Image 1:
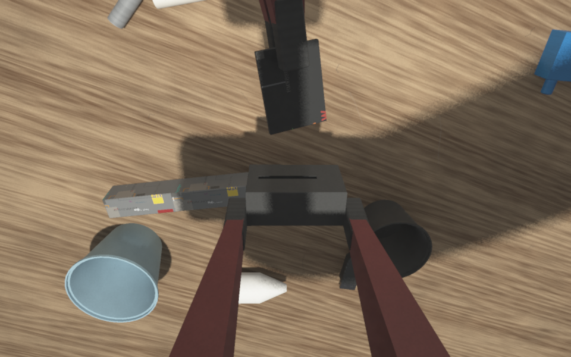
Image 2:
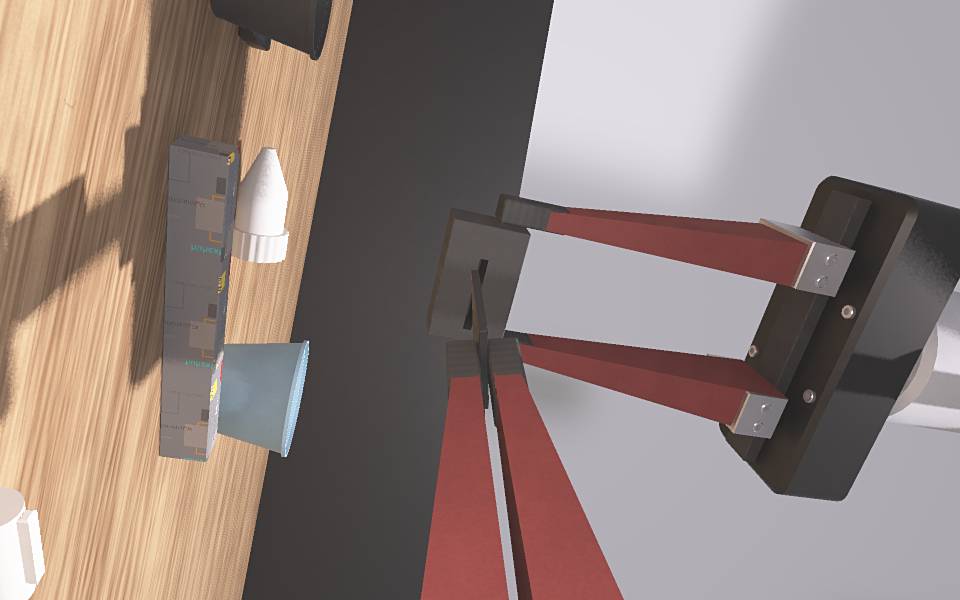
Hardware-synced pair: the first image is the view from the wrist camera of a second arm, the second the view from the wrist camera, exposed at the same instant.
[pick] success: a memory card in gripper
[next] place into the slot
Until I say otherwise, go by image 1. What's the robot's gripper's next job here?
Swing the memory card's tail end 9.2 degrees right, pivoting on its leading end. Twist it 15.5 degrees clockwise, as seen from its tail end. Move the memory card 3.8 mm left and 3.1 mm to the near side. Then guide it straight in.
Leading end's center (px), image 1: [298, 127]
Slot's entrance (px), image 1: [287, 177]
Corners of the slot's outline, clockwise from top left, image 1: [258, 175], [316, 175], [317, 178], [258, 178]
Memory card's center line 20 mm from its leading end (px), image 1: [291, 77]
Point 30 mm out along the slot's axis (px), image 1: [288, 108]
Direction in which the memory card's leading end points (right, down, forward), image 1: [0.15, 0.86, 0.48]
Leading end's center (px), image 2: [475, 306]
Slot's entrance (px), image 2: [475, 295]
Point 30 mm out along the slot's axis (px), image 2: [485, 332]
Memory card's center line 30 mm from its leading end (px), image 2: [483, 367]
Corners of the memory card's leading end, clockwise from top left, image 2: [471, 269], [478, 269], [480, 340], [473, 340]
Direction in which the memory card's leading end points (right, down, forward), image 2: [-0.07, -0.50, 0.86]
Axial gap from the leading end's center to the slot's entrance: 21.3 mm
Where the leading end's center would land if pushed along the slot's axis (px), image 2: [469, 282]
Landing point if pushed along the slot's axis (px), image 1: [296, 174]
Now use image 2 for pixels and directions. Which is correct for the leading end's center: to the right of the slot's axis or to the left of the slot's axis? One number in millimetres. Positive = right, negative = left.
-0.7
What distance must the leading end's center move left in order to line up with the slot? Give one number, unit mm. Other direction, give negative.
-0.7
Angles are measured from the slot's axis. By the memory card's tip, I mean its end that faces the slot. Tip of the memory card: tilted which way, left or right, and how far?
3.5° to the right
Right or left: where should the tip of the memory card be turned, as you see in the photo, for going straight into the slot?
left
